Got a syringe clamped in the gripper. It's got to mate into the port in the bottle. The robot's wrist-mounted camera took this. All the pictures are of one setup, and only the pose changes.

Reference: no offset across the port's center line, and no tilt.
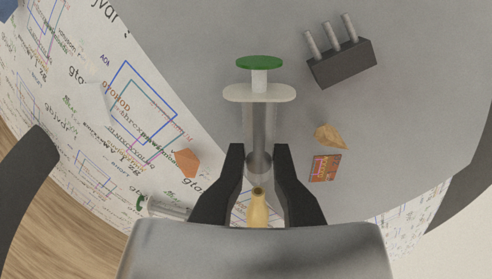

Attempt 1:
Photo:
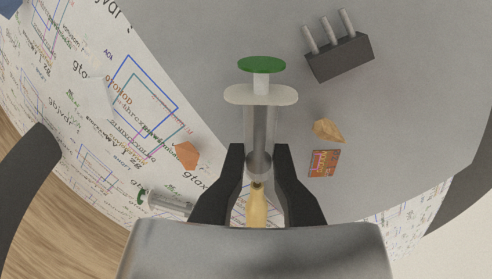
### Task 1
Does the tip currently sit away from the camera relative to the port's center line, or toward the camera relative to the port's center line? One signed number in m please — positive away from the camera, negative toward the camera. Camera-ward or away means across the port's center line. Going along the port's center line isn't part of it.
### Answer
-0.0031

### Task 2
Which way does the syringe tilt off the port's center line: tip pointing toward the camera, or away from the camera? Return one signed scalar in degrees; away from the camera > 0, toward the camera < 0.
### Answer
2
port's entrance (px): (256, 184)
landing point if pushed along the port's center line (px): (257, 187)
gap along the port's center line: 0.0068 m

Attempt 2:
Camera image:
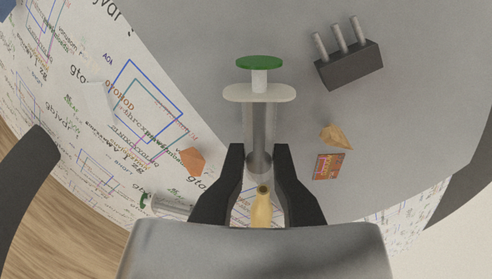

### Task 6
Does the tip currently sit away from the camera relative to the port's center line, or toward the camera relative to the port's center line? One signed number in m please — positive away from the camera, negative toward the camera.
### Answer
-0.0021

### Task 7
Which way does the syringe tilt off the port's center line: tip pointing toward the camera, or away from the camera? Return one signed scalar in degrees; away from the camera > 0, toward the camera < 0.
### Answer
-2
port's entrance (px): (263, 189)
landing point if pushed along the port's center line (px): (258, 191)
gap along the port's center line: 0.0101 m

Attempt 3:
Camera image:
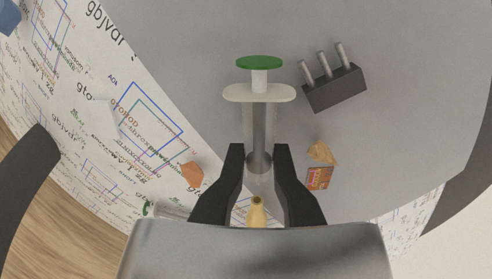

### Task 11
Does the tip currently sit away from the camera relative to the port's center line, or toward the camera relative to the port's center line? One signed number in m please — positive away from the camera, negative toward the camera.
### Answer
-0.0030

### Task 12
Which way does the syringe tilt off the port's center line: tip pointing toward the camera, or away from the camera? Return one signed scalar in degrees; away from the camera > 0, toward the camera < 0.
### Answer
0
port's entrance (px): (257, 199)
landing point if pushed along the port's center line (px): (257, 202)
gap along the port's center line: 0.0265 m

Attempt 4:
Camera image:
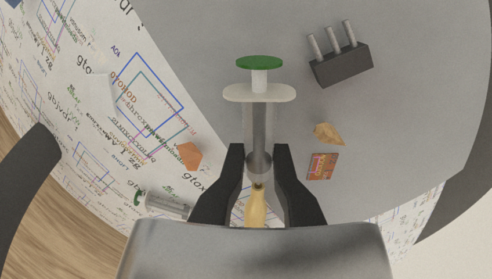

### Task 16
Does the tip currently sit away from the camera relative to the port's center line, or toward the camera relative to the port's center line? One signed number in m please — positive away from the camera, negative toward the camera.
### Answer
-0.0060

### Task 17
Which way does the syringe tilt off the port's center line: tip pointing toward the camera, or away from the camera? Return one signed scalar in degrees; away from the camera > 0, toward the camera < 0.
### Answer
2
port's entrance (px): (258, 185)
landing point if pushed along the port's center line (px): (257, 191)
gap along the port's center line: 0.0099 m

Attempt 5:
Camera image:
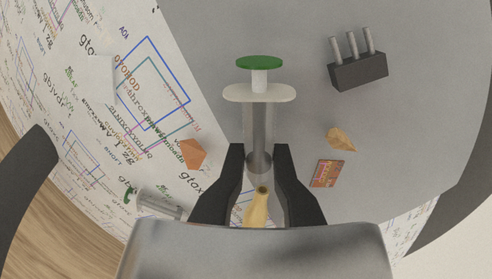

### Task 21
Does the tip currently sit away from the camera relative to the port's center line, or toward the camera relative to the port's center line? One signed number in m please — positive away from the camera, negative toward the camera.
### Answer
0.0000

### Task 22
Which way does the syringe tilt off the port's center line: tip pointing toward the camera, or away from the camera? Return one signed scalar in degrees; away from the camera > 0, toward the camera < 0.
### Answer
6
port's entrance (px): (262, 189)
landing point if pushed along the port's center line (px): (257, 188)
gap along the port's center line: 0.0055 m

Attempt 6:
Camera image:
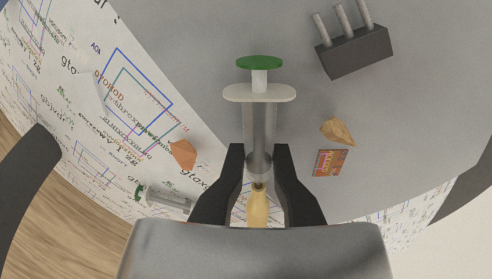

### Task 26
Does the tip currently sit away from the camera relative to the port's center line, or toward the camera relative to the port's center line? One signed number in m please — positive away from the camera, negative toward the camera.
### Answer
0.0016

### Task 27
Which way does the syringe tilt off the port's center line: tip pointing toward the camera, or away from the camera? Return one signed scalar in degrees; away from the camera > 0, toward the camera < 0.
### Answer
-5
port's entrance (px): (258, 185)
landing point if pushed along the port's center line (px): (258, 183)
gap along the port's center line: 0.0003 m

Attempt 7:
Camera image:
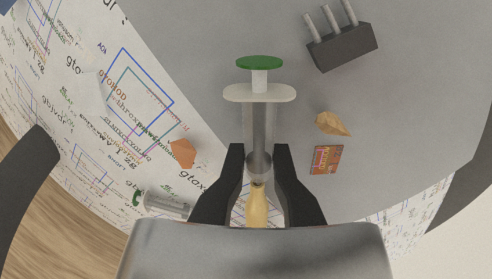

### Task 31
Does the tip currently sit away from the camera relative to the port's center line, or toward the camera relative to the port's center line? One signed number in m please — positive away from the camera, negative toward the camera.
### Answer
-0.0010

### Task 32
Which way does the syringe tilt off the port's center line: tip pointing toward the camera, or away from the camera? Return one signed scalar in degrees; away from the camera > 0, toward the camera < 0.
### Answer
0
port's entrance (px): (257, 182)
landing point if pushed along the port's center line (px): (258, 183)
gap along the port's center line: 0.0002 m
